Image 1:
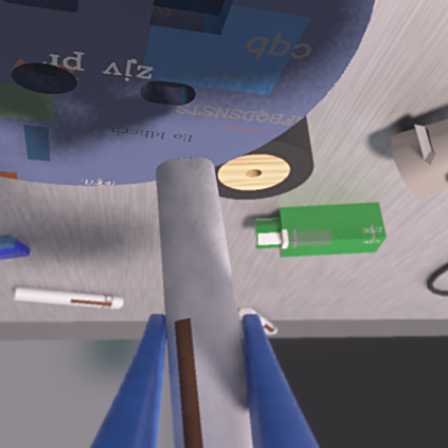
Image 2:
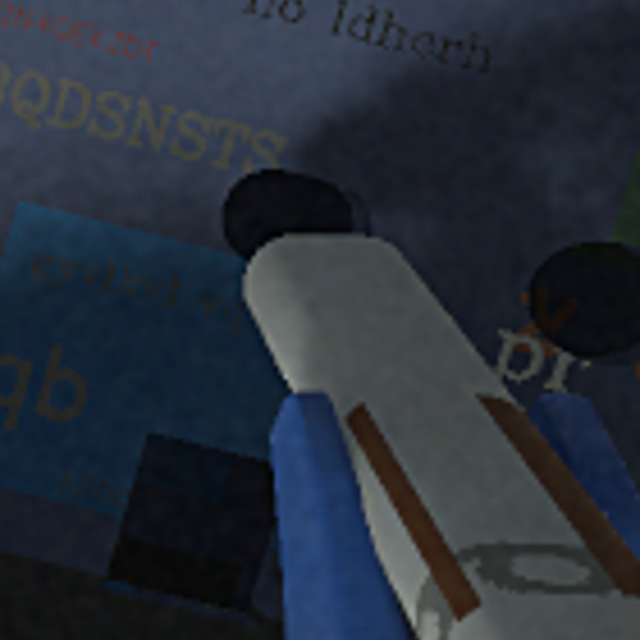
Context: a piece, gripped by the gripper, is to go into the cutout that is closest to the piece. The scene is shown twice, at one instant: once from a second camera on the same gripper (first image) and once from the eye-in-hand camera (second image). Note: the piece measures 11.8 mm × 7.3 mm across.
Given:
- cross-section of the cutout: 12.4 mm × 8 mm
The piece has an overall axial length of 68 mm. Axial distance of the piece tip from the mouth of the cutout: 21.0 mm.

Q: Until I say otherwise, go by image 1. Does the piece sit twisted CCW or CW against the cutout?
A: It sits twisted 13° CCW.
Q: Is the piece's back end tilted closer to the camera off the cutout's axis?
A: yes
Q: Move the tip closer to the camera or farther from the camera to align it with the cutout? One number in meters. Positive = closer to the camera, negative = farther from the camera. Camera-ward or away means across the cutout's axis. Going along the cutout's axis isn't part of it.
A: -0.0026
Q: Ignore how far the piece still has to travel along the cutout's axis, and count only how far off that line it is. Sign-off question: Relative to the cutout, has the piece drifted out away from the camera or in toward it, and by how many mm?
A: In toward the camera, 2.6 mm
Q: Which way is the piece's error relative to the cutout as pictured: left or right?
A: Right
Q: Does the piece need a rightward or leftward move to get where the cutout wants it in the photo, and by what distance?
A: Leftward, 3.3 mm
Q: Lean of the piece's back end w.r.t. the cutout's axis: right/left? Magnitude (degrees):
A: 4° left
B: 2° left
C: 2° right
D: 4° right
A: D
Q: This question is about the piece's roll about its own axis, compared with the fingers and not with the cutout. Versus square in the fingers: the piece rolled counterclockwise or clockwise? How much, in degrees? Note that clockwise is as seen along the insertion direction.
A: 1° counterclockwise
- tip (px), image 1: [184, 168]
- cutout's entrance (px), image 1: [168, 93]
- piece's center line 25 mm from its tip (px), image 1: [197, 278]
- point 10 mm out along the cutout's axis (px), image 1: [168, 130]
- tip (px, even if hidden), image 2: [325, 281]
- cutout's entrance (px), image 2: [296, 224]
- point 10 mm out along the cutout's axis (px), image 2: [331, 235]
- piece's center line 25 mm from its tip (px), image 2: [401, 400]
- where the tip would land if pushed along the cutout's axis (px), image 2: [253, 253]
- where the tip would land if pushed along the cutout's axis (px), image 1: [182, 85]
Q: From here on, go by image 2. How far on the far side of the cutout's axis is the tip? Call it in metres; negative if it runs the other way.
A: -0.0024
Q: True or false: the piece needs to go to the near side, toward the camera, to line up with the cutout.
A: False
